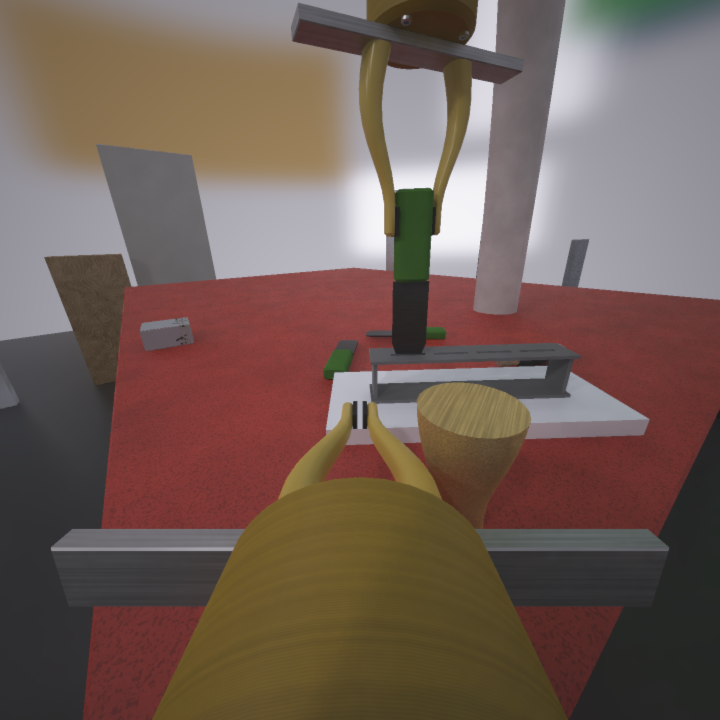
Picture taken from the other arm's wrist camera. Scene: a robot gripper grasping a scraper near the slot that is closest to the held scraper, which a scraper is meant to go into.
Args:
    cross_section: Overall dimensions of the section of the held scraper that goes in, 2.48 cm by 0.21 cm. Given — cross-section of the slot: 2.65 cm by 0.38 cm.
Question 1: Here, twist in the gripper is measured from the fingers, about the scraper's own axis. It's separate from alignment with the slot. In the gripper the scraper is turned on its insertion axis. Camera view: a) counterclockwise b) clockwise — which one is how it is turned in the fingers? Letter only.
b
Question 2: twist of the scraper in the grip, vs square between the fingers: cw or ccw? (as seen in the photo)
cw
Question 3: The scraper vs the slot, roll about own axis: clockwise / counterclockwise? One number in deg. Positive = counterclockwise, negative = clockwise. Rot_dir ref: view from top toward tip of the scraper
-6
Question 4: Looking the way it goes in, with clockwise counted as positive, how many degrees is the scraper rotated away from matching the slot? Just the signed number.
+6
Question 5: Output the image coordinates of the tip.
(408, 353)
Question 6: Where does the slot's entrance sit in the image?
(408, 354)
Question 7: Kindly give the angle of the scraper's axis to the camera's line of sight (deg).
70°
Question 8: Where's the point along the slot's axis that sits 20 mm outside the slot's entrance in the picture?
(409, 329)
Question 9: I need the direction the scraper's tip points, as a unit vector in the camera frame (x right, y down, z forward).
[0.03, 0.93, 0.36]
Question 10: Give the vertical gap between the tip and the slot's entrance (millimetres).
1 mm
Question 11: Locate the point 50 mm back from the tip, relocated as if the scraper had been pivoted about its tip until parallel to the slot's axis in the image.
(410, 286)
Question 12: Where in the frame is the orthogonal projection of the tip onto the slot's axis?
(408, 353)
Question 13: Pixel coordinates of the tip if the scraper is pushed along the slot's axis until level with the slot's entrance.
(408, 354)
